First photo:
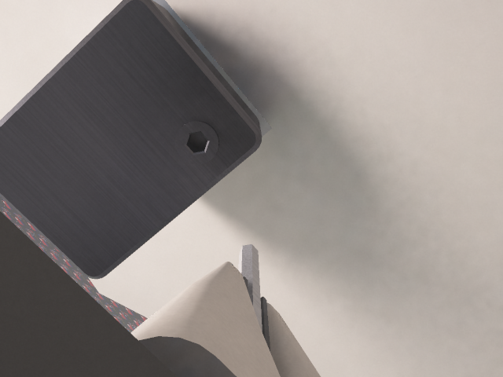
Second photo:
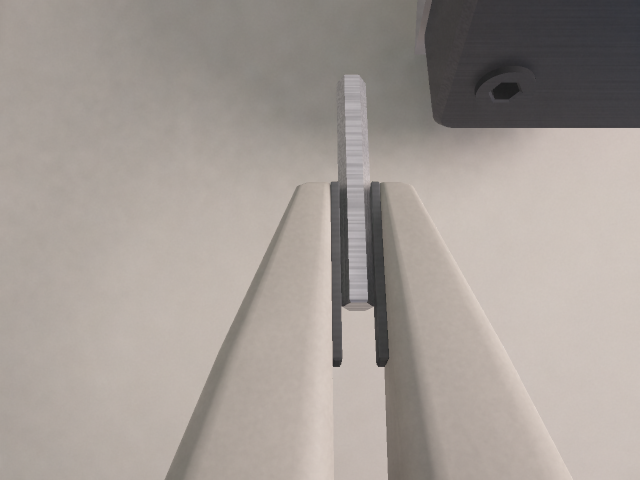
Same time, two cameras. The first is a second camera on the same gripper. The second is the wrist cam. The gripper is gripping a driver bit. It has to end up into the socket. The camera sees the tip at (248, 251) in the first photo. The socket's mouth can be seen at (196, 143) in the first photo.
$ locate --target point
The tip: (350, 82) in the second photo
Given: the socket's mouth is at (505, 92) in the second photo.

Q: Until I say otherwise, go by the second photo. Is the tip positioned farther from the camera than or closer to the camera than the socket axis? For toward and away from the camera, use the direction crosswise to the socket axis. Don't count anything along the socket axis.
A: closer
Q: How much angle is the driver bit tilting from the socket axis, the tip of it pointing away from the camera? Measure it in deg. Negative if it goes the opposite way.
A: 0
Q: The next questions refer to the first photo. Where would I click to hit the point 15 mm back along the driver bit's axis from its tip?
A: (248, 277)
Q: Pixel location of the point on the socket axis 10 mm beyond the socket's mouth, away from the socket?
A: (192, 150)
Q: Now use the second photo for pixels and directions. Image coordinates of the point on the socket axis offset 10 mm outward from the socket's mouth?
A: (513, 133)
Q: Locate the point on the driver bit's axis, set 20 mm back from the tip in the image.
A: (353, 175)
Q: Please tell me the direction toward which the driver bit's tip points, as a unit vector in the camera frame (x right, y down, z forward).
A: [0.00, -0.90, 0.44]
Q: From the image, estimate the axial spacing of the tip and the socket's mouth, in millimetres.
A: 4.9
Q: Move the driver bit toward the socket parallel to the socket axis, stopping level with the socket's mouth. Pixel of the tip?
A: (350, 62)
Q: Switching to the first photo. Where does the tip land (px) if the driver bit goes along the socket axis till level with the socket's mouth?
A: (248, 244)
